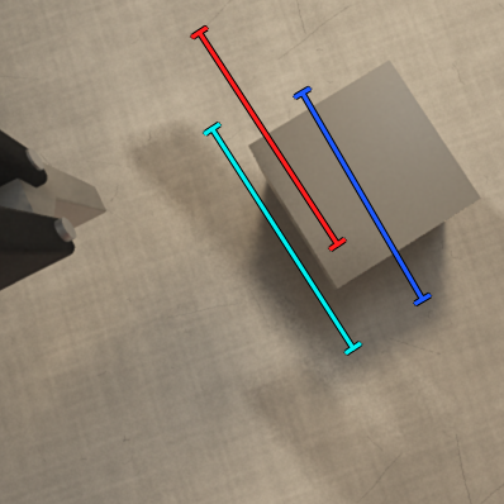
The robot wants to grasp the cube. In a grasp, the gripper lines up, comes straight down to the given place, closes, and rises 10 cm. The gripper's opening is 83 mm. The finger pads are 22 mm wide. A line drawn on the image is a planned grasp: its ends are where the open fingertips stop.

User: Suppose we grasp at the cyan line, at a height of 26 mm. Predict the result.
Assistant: It's held firmly, and lifts cleanly.
